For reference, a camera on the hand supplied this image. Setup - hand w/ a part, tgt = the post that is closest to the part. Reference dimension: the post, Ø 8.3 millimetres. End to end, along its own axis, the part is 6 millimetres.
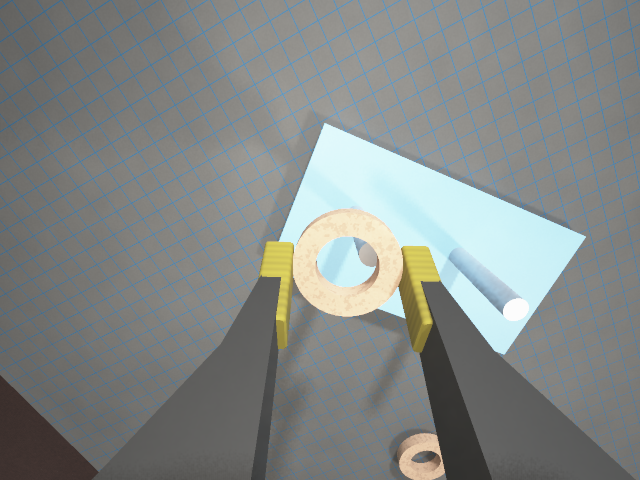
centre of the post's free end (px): (372, 254)
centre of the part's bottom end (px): (346, 259)
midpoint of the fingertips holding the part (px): (346, 258)
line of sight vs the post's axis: 23°
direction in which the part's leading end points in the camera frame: [0.04, -0.30, 0.95]
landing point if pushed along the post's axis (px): (346, 256)
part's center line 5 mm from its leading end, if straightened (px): (348, 265)
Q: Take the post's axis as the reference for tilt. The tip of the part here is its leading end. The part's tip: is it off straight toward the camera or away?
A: Away, by 3°.
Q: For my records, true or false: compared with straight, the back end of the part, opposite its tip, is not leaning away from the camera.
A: True
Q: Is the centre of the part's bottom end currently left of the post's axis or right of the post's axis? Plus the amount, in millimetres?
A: 7.8 mm left
